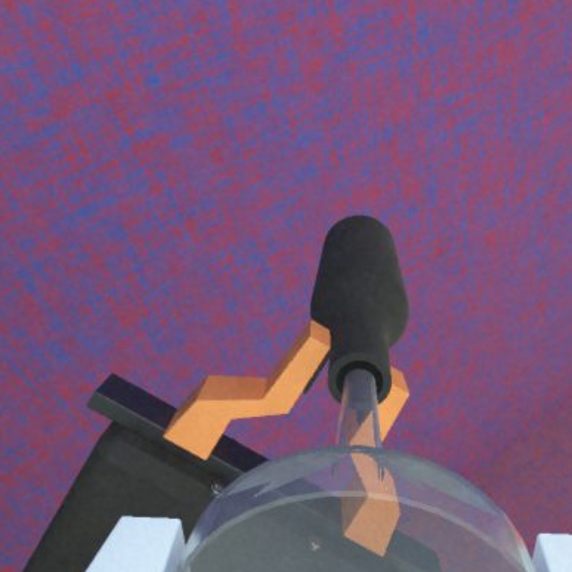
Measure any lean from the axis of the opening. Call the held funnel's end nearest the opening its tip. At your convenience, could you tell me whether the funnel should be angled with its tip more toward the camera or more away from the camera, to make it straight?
Toward
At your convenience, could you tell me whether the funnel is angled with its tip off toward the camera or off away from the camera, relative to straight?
Away
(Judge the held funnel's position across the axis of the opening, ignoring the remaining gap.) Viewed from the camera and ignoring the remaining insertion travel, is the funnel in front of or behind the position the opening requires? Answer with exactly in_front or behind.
in_front
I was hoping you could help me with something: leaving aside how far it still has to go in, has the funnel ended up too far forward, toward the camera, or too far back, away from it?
forward
